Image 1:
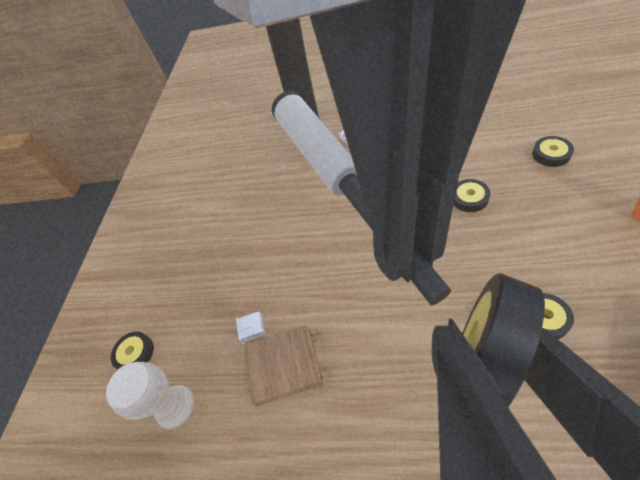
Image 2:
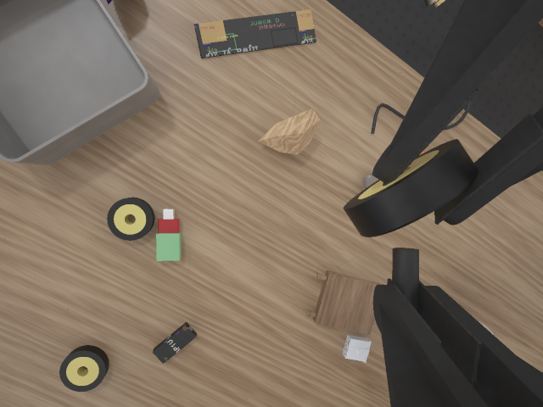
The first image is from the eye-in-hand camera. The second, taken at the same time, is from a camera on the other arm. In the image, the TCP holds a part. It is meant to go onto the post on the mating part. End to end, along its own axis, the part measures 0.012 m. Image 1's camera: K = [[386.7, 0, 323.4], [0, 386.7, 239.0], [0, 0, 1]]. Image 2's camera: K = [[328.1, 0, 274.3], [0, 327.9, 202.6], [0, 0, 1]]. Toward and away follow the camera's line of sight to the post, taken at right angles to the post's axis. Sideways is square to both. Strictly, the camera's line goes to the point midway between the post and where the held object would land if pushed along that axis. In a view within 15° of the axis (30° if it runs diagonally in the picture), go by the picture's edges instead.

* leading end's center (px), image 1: [471, 335]
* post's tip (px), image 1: [440, 297]
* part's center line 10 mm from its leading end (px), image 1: [504, 349]
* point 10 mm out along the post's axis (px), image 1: [460, 322]
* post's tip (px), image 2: [405, 249]
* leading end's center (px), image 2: [415, 204]
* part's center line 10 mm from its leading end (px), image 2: [399, 179]
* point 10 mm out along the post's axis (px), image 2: [405, 220]
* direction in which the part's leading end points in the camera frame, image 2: [0.55, 0.84, -0.01]
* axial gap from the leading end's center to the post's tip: 15.7 mm
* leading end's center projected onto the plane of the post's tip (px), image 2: [415, 250]
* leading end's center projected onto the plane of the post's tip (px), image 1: [438, 295]

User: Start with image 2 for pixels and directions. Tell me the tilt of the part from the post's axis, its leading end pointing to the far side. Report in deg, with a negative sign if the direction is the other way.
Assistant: 15

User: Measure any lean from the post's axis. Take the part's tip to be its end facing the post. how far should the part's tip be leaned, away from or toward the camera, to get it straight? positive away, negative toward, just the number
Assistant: -15°

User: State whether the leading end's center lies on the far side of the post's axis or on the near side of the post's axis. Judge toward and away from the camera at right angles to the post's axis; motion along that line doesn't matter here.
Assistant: near side

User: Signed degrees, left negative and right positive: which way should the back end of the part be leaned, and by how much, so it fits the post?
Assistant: +31°

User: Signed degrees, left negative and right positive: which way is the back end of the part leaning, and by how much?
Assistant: -31°

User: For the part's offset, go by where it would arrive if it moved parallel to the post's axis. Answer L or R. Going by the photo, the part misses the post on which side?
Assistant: R

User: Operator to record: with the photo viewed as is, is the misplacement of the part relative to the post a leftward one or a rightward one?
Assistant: Rightward
